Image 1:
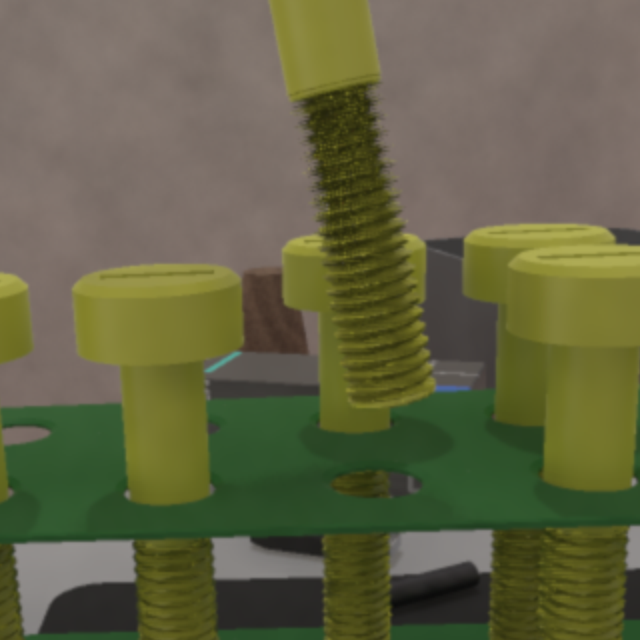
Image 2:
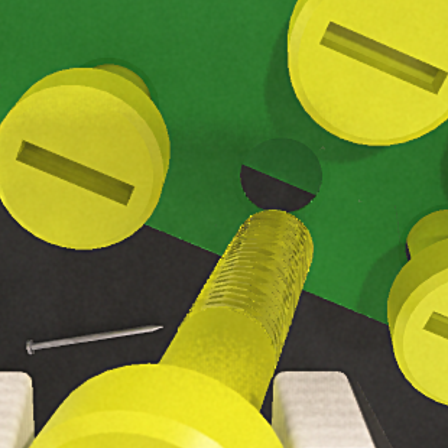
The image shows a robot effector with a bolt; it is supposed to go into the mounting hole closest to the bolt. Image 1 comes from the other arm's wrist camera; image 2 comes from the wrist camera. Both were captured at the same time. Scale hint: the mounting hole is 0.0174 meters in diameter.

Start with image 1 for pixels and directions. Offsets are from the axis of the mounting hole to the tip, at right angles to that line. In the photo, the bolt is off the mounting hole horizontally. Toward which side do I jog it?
The left side
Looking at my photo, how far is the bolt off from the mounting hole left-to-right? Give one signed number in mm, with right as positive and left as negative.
+3.0 mm
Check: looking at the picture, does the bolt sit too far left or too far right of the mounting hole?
Too far right
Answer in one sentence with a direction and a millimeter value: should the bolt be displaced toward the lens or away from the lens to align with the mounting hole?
It should be displaced 7.2 mm away from the lens.
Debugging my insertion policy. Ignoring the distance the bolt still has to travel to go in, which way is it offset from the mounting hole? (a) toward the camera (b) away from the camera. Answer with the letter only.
a
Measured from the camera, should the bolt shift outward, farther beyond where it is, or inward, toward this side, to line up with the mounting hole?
Outward
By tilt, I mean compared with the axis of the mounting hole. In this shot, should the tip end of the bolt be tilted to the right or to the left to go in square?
It should be tilted to the left.
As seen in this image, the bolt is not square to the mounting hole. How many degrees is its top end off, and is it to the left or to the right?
10 degrees, to the left
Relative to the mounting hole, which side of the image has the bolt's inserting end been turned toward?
Right
